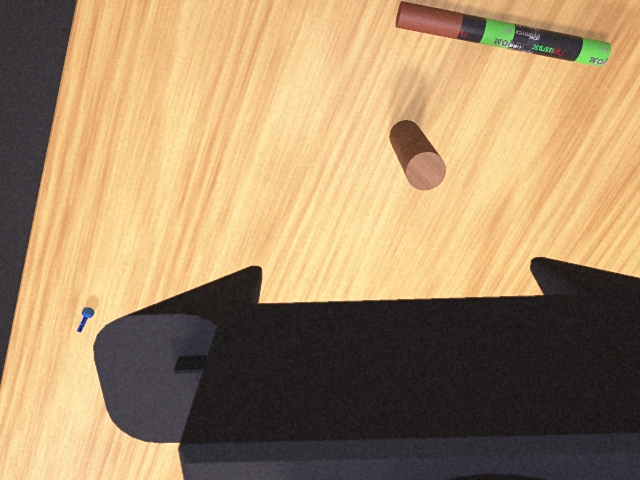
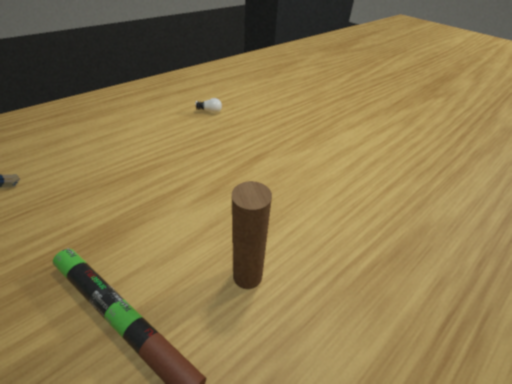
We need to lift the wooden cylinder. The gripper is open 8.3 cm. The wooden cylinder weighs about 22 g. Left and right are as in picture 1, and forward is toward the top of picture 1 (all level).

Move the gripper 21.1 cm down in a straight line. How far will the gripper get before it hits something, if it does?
About 17.4 cm
